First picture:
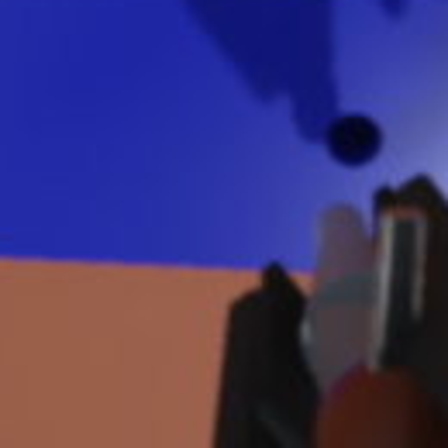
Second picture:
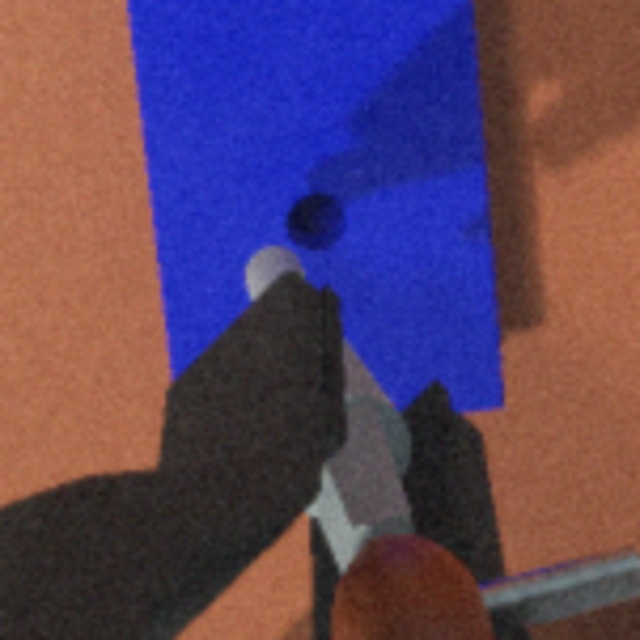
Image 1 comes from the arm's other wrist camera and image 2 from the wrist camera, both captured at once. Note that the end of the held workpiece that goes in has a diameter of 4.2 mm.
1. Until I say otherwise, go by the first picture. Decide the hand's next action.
Tilt the held workpiece's back end 4 degrees left and 8 degrees away from the camera, pivoting on its tip. Shift the held workpiece 1.5 mm right and 3.6 mm towards the camera. Then slide it straight in.
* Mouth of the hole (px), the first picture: x=354, y=140
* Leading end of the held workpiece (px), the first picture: x=340, y=226
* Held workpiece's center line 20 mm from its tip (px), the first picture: x=361, y=321
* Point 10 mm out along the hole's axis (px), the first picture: x=357, y=193
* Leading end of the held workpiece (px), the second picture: x=272, y=270
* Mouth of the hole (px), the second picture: x=317, y=222
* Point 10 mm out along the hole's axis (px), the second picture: x=327, y=289
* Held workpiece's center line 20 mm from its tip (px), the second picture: x=336, y=435
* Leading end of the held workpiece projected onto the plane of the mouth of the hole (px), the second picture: x=267, y=216
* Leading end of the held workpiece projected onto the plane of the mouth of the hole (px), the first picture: x=338, y=181
